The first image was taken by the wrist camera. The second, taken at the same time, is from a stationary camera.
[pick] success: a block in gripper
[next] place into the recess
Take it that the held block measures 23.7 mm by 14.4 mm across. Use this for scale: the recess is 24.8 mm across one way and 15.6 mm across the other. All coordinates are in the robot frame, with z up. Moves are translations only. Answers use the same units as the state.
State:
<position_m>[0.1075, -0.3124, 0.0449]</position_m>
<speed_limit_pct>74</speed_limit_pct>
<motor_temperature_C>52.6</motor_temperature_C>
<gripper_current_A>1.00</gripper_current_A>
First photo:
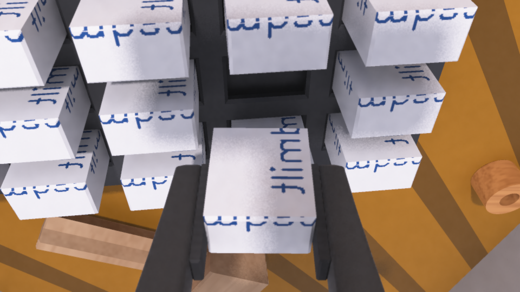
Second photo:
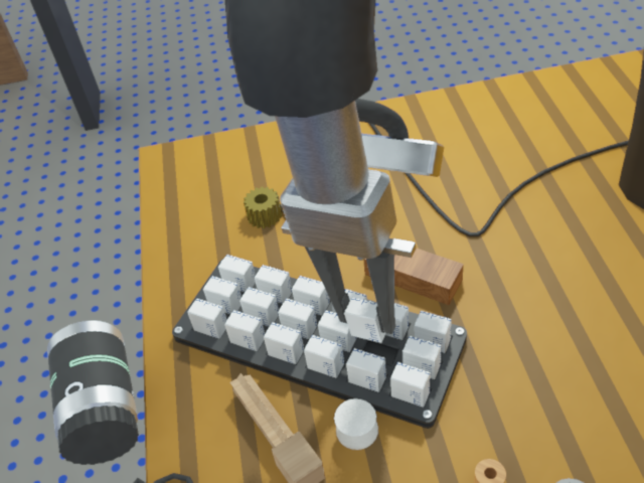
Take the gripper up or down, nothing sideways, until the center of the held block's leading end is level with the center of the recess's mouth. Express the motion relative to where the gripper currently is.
[0.0000, 0.0000, -0.0267]
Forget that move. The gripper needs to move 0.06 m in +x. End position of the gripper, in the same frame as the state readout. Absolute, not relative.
[0.1675, -0.3124, 0.0449]
